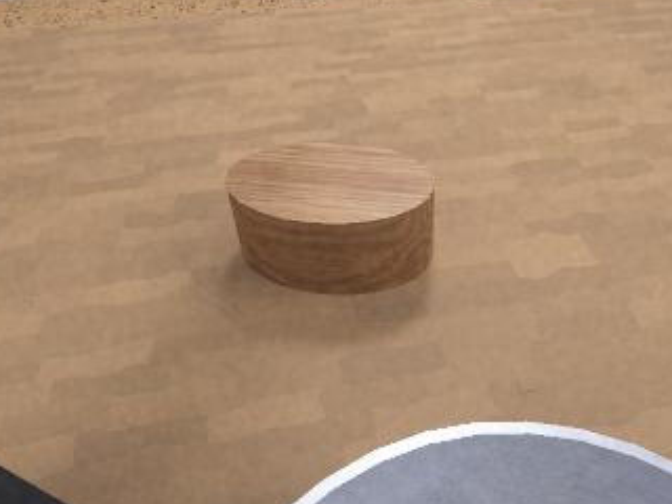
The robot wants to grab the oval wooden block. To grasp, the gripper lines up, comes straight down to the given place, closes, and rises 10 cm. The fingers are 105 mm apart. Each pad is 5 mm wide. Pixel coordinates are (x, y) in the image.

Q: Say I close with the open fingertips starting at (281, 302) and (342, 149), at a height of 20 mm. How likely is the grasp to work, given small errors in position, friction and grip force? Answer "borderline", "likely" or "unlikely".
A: likely
